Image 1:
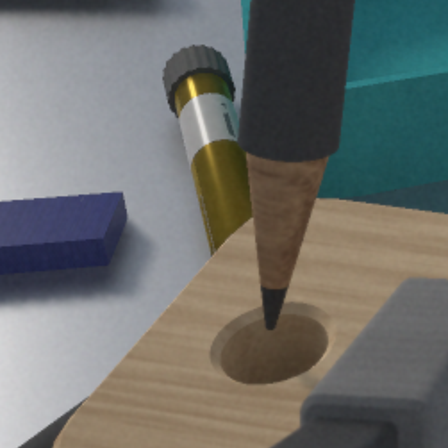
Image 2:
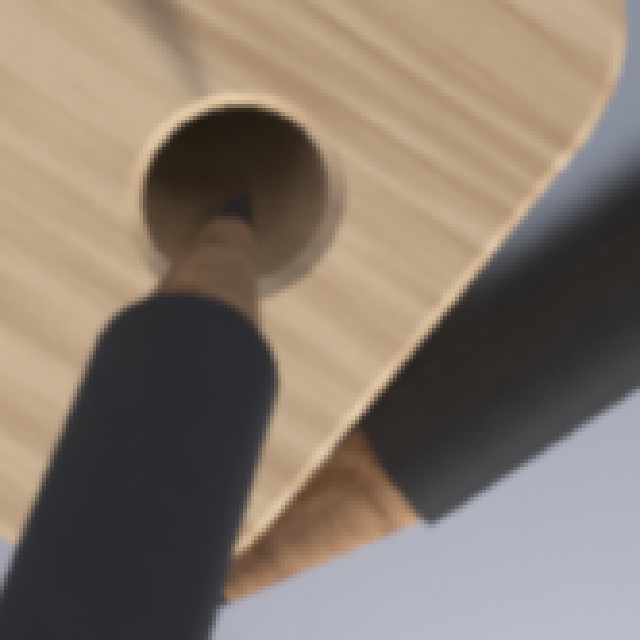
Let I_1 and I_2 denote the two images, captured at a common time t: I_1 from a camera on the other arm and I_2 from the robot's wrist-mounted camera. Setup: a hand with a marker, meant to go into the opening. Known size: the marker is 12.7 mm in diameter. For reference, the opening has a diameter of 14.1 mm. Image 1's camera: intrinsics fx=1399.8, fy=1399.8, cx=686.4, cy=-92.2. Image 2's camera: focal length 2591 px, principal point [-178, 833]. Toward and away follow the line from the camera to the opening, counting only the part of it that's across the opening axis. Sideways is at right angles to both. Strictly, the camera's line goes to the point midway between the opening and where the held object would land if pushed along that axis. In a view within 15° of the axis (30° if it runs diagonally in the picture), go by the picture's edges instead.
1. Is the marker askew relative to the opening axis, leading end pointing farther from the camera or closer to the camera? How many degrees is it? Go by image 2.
3 degrees closer
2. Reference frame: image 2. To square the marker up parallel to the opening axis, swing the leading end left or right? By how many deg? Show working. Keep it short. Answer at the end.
Leading end at [241, 200]
50 mm back along its center line: [118, 574]
If it were straight, that would be at [314, 493]
The difference has a component of 211.1 px left
At about 17.25 px/mm, that's 211.1 / 17.25 = 12.2 mm
Its rear end leans asin(12.2 / 50) = 14° that way, so its leading end points right
Answer: 14 degrees left
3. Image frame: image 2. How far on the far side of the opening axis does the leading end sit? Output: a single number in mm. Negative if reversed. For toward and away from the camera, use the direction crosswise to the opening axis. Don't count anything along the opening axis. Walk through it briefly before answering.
Image 2: leading end at [241, 200], opening at [235, 201]
Image 1: leading end at [270, 327], opening at [273, 341]
Let g be the gap along the axis, d the offset away from image 2's camera, and s the offset to the right in image 2
s ≈ 0.5 mm
In image 2 it looks 0.1 mm out along the axis: 0.34 g + 0.94 d = 0.1
In image 1 it looks 1.9 mm out along the axis: 0.79 g + 0.59 d - 0.17 s = 1.9
Solving: g = 3.3 mm, d = -1.1 mm
Answer: -1.1
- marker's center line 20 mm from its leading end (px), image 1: [284, 187]
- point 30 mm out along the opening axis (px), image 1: [243, 151]
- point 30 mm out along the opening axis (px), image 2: [272, 356]
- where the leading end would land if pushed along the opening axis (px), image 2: [238, 185]
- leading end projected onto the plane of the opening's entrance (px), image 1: [273, 347]
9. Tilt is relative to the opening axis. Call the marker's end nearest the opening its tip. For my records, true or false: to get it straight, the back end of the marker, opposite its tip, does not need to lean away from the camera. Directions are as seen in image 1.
True
